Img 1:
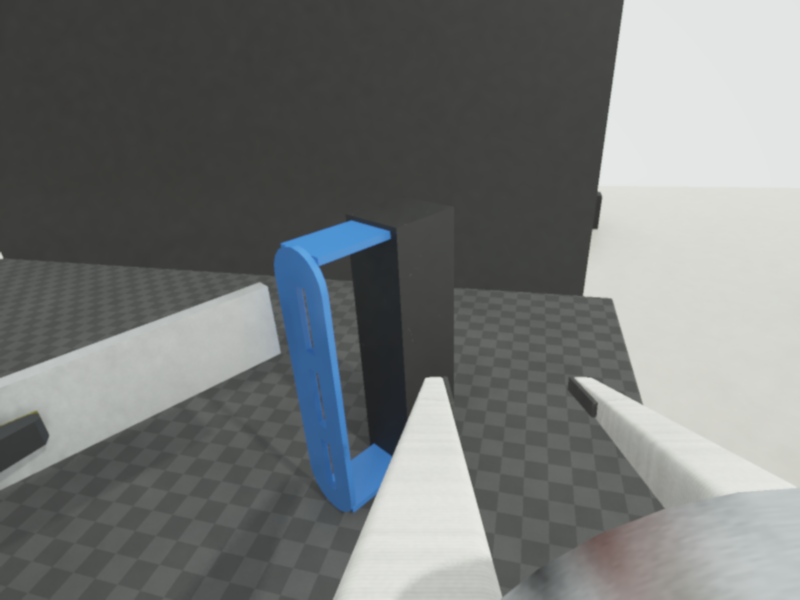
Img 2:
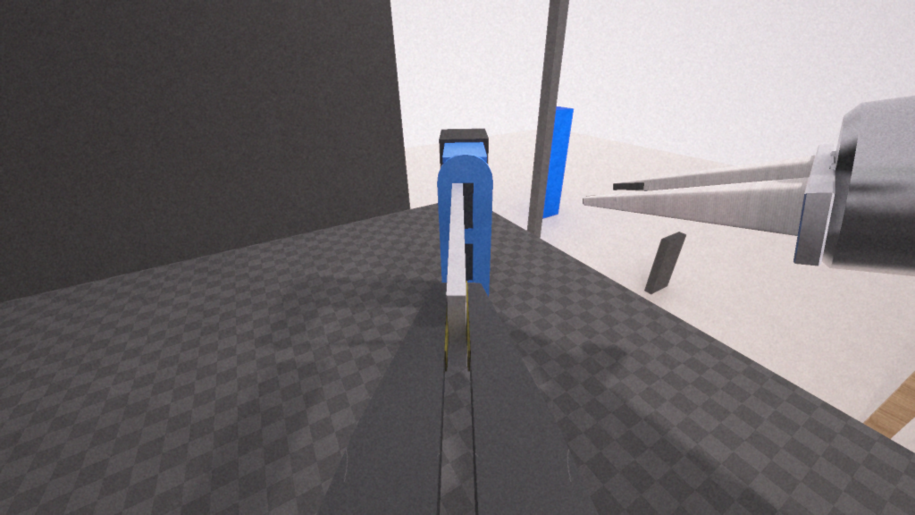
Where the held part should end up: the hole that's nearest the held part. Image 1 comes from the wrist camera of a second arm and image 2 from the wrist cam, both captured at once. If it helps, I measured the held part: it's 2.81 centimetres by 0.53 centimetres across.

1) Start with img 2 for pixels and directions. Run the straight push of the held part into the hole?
Not yet. Shift the held part 5.5 mm to the right and 4.1 mm further from the camera. Then slide it straight in.
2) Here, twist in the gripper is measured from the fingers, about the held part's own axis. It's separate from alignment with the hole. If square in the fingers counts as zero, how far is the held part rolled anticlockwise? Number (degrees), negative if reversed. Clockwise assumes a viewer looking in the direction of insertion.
1
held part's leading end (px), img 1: (270, 318)
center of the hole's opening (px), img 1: (305, 321)
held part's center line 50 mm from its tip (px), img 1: (127, 380)
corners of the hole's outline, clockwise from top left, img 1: (295, 285), (304, 289), (315, 356), (306, 350)
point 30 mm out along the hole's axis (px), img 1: (232, 354)
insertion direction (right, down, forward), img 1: [0.71, -0.35, 0.61]
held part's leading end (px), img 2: (458, 208)
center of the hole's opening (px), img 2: (468, 207)
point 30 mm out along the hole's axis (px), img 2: (469, 231)
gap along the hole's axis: 10.8 mm
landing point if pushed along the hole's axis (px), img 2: (458, 201)
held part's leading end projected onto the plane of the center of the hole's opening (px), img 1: (295, 307)
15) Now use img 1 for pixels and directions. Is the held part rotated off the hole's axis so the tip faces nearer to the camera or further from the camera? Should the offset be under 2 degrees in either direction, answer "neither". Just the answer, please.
neither
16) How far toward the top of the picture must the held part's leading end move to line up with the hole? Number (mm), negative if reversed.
-6.2
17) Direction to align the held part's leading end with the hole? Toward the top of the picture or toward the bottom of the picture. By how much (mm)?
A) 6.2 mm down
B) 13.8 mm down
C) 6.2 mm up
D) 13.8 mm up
A
